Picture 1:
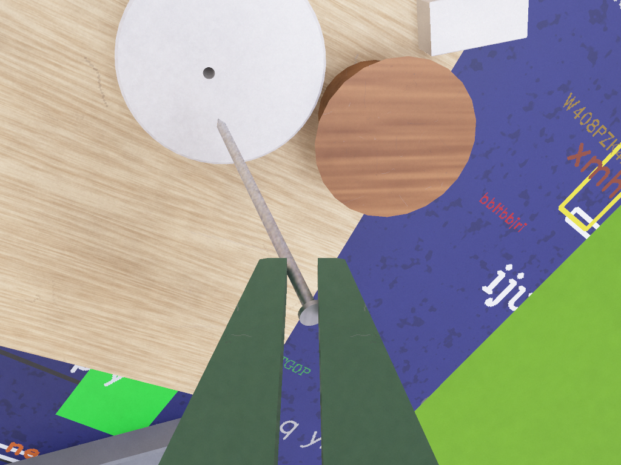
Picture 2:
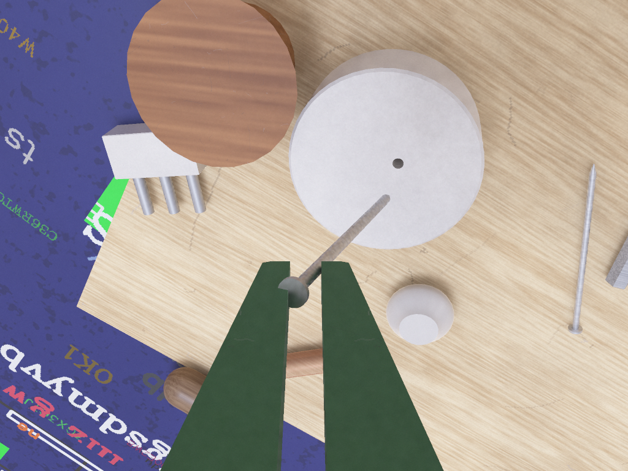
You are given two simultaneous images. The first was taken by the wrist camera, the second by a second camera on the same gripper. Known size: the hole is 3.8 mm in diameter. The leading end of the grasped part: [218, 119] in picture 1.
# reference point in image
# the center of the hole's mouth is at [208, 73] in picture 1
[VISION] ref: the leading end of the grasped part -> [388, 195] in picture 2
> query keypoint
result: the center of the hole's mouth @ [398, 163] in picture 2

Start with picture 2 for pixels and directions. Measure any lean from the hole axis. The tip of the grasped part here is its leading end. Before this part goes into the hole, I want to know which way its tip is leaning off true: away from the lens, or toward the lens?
Away from the lens
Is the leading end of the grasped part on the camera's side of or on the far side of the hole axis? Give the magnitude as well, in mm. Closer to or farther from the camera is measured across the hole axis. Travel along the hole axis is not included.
4.3 mm to the camera's side
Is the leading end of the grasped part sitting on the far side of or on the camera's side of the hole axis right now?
Camera's side
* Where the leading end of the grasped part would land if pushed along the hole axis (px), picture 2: [397, 151]
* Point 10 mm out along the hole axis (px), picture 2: [395, 175]
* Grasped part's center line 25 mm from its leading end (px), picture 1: [242, 168]
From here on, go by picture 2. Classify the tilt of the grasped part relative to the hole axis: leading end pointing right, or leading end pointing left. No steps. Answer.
Right
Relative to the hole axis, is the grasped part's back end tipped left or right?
Left
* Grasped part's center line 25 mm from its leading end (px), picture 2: [366, 218]
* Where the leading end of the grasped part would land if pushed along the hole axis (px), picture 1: [211, 86]
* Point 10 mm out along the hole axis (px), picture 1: [210, 81]
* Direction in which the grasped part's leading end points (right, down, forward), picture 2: [0.34, -0.29, 0.90]
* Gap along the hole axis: 34.1 mm
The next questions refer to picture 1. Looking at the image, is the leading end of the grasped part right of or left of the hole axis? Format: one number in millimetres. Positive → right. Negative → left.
0.4
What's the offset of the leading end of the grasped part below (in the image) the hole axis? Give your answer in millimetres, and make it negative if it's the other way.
4.4
